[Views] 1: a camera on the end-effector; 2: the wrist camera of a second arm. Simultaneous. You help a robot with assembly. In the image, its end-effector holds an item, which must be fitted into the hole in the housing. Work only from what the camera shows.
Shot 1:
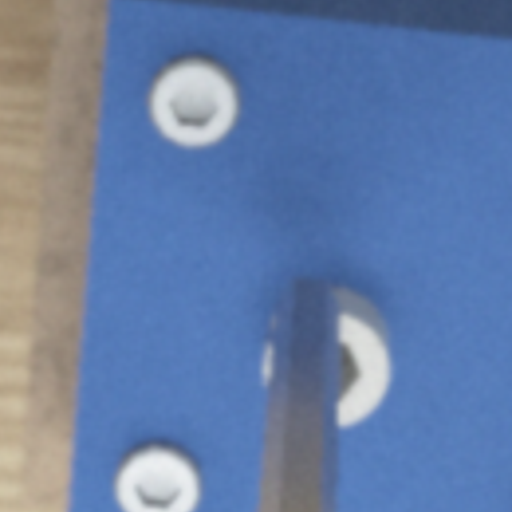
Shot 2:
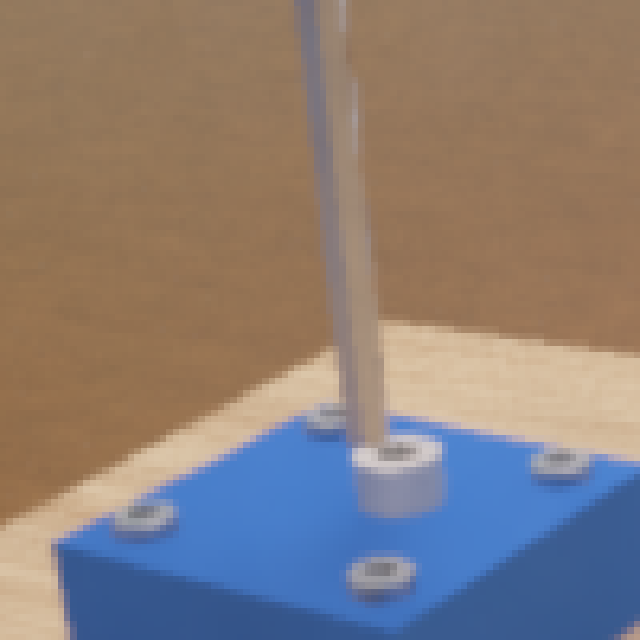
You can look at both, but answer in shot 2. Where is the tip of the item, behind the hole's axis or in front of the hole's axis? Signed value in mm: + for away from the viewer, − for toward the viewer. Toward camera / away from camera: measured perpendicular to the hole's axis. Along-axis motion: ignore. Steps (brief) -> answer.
Shot 2: tip at [368, 441], hole at [397, 452]
Shot 1: tip at [308, 304], hole at [326, 370]
Let g be the gap along the axis, d the offset away from shot 2's camera, and s the offset to the right in shot 2
s ≈ -2.2 mm
In shot 2 it looks 1.1 mm out along the axis: 0.93 g + 0.37 d = 1.1
In shot 1 it looks -3.8 mm out along the axis: 0.38 g + 0.75 d + 0.54 s = -3.8
Solving: g = 3.2 mm, d = -5.1 mm
So: -5.1

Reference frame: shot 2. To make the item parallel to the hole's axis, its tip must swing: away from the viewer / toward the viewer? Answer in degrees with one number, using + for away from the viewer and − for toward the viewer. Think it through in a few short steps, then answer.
Tip at [368, 441]
30 mm back along its center line: [327, 67]
If it were straight, that would be at [327, 67]
The difference has a component of 0.0 px away from the viewer
At about 2.9 px/mm, that's 0.0 / 2.9 = 0.0 mm
Its rear end leans asin(0.0 / 30) = 0° that way
So: 0

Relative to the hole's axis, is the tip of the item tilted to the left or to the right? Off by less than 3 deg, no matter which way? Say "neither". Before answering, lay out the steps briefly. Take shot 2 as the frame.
Tip at [368, 441]
30 mm back along its center line: [327, 67]
If it were straight, that would be at [327, 67]
The difference has a component of 0.0 px to the right
At about 13.44 px/mm, that's 0.0 / 13.44 = 0.0 mm
Its rear end leans asin(0.0 / 30) = 0° that way
So: neither
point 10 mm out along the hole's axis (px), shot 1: [324, 438]
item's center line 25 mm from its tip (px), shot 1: [299, 486]
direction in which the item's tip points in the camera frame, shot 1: [0.02, -0.40, 0.91]
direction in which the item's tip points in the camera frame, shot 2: [0.06, 0.89, 0.45]
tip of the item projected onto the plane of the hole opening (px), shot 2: [372, 478]
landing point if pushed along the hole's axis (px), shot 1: [309, 284]

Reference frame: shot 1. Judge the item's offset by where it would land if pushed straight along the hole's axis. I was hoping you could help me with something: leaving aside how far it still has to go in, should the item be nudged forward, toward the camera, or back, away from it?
back

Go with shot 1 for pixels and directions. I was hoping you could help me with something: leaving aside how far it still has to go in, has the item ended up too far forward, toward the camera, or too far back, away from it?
forward

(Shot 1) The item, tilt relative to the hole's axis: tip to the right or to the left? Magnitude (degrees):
0 deg
